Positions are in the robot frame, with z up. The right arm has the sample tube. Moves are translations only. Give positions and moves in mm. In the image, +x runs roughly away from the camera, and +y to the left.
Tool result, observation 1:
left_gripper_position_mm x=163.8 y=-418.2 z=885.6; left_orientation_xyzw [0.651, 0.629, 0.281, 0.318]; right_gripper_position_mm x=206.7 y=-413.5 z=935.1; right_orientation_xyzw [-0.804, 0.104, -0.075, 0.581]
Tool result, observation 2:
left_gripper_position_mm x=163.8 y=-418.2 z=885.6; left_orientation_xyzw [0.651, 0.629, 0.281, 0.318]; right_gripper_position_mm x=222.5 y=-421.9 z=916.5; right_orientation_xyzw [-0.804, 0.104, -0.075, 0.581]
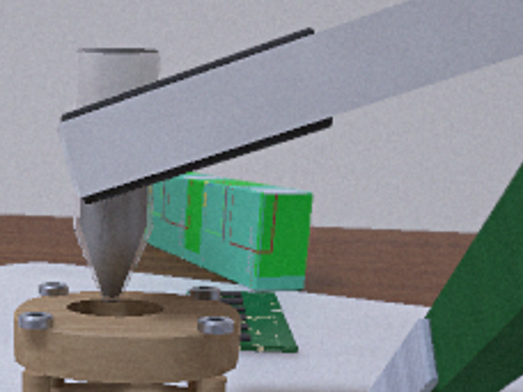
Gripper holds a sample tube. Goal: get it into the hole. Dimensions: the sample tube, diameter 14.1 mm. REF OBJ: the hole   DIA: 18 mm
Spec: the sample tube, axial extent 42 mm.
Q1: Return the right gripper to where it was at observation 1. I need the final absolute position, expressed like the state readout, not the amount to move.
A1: x=206.7 y=-413.5 z=935.1
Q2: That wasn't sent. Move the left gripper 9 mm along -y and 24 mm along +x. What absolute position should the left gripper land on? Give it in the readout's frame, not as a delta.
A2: x=187.8 y=-427.2 z=885.6
